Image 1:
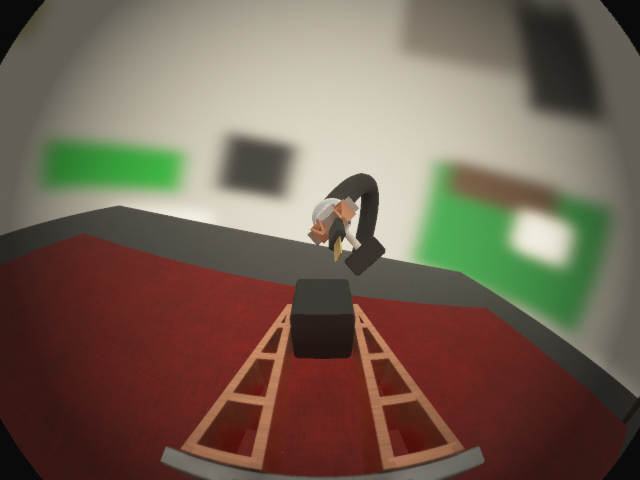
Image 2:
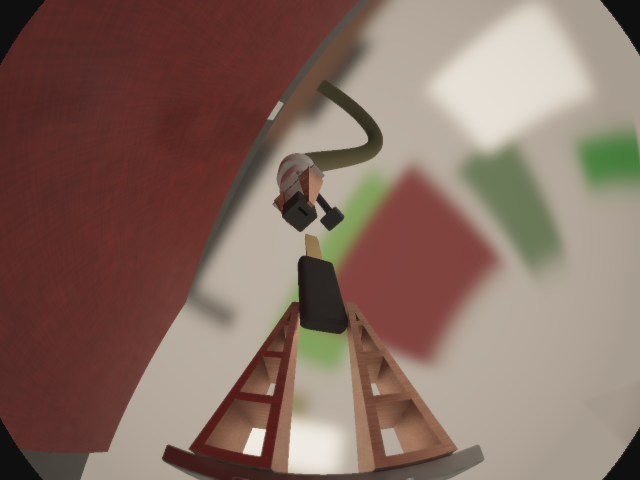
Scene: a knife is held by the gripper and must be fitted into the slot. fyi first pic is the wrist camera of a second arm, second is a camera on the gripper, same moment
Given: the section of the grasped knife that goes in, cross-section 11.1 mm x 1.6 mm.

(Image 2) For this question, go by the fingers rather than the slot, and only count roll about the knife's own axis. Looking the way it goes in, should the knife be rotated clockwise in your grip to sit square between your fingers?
No

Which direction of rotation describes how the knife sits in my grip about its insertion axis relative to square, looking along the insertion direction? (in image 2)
Clockwise

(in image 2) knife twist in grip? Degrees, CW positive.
+21.3°

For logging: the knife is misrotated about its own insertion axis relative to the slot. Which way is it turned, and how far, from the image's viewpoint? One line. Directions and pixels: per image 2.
counterclockwise 25.9 degrees

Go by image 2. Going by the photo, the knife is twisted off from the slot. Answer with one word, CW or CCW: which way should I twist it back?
CW

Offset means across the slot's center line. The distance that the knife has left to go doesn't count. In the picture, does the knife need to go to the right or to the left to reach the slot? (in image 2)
It needs to go to the left.

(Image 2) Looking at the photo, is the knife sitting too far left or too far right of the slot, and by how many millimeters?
Too far right, 4 mm

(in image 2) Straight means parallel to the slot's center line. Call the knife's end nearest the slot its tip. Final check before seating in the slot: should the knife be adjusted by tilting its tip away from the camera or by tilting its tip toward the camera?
It should be adjusted by tilting its tip 3.2° toward the camera.

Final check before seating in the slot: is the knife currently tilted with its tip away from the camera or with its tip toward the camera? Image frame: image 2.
It is tilted with its tip 3.2° away from the camera.

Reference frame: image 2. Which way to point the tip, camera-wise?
Toward the camera.

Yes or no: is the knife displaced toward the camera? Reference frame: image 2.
Yes

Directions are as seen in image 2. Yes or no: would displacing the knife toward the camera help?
No

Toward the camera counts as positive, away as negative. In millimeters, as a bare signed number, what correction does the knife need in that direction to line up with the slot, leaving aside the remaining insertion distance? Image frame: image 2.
-4
